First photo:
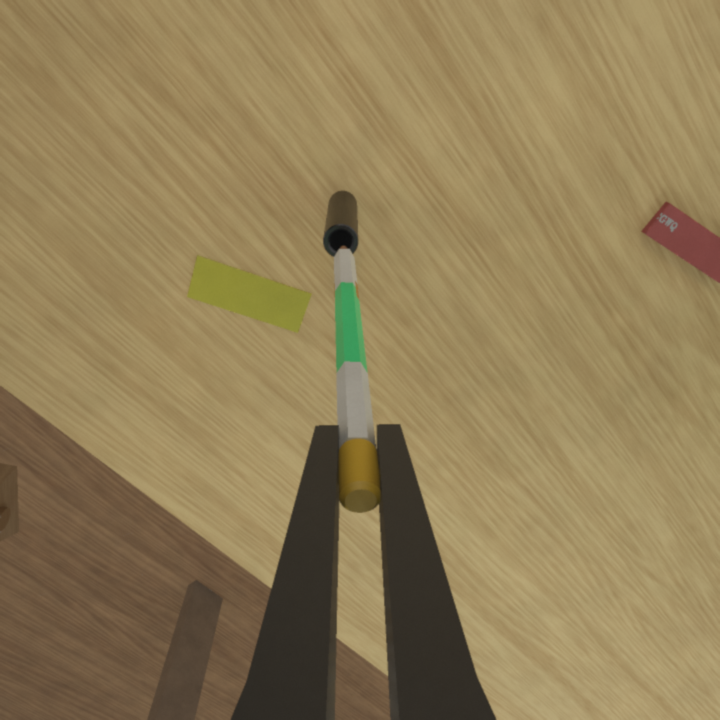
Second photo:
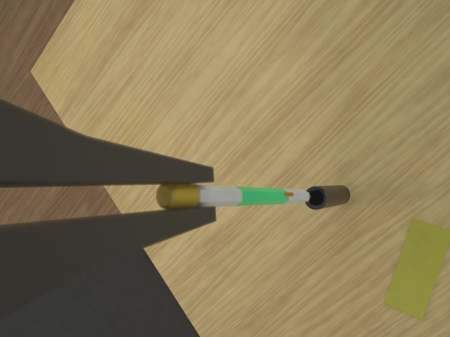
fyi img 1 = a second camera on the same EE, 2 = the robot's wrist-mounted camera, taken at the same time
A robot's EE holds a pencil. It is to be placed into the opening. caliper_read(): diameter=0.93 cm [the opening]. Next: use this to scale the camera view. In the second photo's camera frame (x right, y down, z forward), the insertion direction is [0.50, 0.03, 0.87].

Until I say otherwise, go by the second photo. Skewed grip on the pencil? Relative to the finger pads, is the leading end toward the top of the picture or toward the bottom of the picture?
Down

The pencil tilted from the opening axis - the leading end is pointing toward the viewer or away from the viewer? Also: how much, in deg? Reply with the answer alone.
Away, 1.1 deg

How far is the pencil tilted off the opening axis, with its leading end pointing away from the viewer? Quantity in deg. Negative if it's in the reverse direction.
1.1

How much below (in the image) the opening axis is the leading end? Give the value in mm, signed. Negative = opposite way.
-1.2
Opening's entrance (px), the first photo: (340, 241)
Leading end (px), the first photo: (343, 245)
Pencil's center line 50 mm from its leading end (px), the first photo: (346, 297)
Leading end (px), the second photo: (310, 196)
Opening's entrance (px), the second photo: (315, 198)
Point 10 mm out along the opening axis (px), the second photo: (309, 198)
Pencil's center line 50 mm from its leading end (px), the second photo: (279, 196)
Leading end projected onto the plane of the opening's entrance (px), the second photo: (314, 196)
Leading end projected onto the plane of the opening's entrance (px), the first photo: (343, 240)

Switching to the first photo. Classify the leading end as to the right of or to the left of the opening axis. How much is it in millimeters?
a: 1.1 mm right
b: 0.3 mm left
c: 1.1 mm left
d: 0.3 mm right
a
